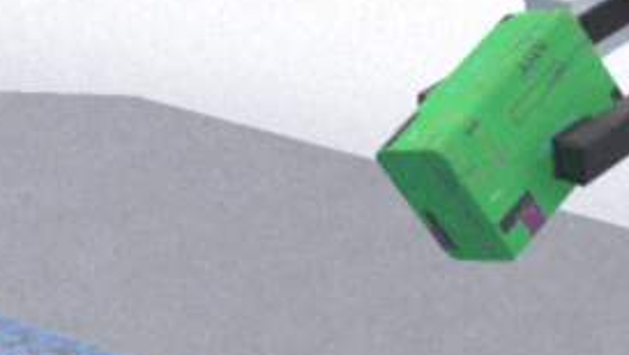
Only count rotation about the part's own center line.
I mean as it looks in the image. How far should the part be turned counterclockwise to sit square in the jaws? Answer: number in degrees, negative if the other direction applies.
-21
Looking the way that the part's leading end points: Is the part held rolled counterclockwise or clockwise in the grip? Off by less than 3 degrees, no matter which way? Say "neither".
clockwise
